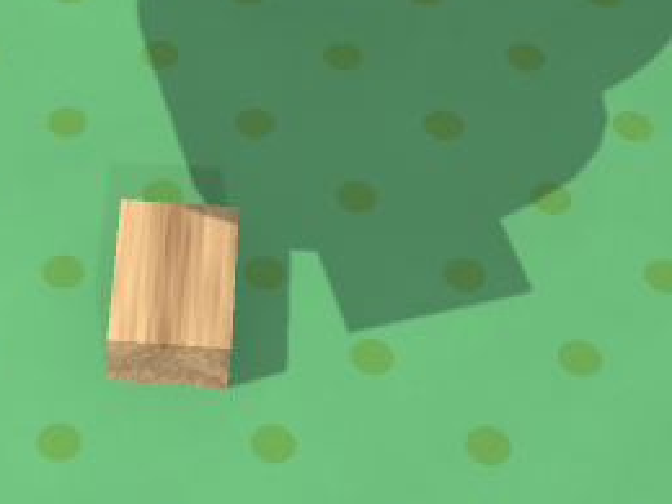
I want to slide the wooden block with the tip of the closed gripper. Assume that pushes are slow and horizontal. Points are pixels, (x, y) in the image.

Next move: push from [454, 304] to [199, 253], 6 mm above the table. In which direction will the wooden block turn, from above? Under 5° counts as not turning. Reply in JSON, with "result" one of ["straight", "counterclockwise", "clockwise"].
{"result": "counterclockwise"}
